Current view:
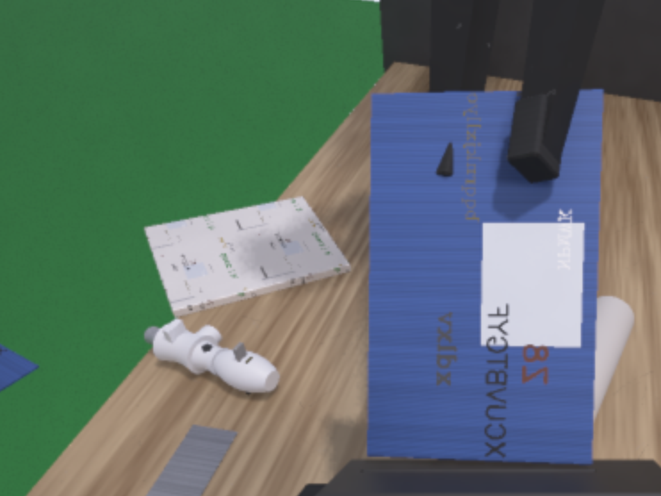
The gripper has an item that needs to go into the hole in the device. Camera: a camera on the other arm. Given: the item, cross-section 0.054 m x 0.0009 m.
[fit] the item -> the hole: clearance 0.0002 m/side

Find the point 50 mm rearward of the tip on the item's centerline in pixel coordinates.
(482, 248)
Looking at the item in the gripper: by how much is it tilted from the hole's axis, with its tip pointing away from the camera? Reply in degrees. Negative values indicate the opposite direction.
-5
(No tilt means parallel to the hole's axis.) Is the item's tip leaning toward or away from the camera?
It's leaning toward the camera.
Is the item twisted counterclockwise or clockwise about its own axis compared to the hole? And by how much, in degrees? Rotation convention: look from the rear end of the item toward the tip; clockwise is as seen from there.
Clockwise, 5°
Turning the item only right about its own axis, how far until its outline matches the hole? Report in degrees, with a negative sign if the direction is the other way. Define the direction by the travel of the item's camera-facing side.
5
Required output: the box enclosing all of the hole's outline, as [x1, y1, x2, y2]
[366, 469, 589, 471]
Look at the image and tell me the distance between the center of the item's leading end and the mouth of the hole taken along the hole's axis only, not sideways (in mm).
2 mm
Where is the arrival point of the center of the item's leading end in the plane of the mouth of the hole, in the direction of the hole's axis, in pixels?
(478, 467)
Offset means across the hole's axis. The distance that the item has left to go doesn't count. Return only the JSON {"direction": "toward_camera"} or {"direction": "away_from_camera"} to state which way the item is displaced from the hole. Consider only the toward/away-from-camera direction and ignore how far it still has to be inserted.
{"direction": "away_from_camera"}
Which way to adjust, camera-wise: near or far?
Near.
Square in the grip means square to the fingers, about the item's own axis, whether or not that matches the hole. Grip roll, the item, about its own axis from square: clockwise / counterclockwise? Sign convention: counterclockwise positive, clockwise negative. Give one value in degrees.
28
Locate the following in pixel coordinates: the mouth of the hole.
(478, 470)
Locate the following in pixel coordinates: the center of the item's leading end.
(477, 460)
